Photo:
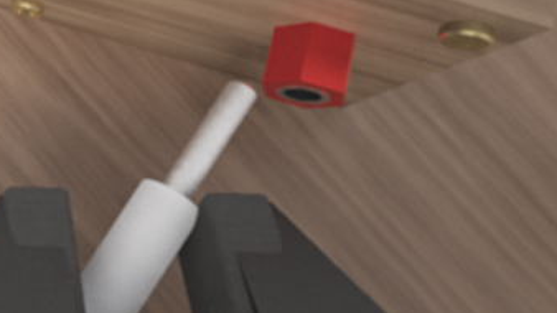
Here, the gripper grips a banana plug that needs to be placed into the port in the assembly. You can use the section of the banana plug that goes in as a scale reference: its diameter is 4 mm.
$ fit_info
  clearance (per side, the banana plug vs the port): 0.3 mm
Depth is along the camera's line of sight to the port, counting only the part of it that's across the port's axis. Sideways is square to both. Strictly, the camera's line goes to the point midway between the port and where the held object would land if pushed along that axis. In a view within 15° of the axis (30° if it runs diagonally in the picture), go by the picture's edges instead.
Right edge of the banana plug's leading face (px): (254, 91)
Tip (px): (244, 87)

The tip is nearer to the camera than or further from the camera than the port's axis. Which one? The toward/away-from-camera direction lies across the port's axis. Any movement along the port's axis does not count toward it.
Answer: Nearer

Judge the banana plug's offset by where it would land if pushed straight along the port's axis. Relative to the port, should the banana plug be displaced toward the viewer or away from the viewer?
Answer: Away from the viewer
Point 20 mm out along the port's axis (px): (272, 240)
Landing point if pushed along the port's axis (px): (246, 76)

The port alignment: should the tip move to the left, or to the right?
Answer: Right

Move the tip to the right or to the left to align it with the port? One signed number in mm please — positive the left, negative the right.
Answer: -7.1

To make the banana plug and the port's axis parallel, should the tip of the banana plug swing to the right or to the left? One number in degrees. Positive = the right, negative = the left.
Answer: -18

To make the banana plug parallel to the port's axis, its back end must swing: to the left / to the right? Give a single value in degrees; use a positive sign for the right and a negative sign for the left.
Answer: 18
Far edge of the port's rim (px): (300, 100)
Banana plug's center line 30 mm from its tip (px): (120, 275)
